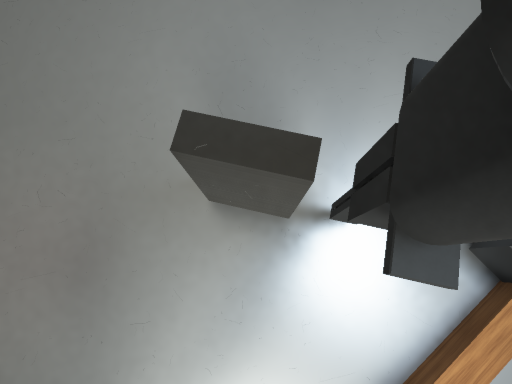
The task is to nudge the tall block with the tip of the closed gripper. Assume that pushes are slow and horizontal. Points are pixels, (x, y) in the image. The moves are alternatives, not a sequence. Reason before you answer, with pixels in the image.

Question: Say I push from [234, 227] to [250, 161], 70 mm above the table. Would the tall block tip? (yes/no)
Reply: Center of mass: [249, 178]
The push is 70 mm up, and the edge of the base is 10 mm past the center of mass.
Tipping takes table friction over about 0.1, and most tables have more.
Answer: yes

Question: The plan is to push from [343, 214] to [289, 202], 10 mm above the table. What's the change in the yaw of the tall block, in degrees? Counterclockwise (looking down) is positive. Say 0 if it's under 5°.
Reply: Center of mass: [249, 178]
The line of the push goes through the center of mass.
That leaves almost no lever to turn it.
Answer: 0

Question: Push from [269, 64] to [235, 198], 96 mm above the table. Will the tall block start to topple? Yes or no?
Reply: Center of mass: [249, 178]
The push is 96 mm up, and the edge of the base is 10 mm past the center of mass.
Tipping takes table friction over about 0.1, and most tables have more.
Answer: Yes
